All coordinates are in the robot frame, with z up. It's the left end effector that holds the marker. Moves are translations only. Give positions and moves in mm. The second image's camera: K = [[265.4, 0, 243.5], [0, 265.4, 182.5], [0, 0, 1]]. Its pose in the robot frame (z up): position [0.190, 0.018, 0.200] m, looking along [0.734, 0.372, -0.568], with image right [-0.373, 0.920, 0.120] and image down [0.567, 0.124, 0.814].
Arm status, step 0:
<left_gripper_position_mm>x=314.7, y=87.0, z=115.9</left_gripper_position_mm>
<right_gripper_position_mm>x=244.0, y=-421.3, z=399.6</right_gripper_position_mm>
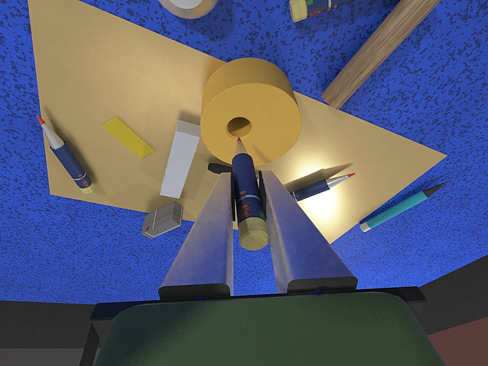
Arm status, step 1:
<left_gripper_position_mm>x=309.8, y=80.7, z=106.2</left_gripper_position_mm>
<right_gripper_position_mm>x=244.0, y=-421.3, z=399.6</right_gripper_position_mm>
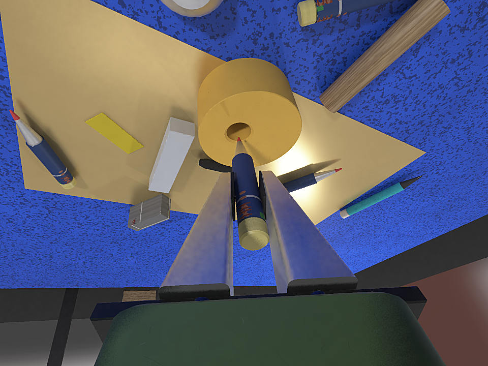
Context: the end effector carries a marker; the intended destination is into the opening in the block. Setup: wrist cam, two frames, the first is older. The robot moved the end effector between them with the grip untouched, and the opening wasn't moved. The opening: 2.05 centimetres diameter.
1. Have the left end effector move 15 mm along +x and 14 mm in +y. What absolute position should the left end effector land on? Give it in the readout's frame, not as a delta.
x=324.8, y=94.7, z=106.2
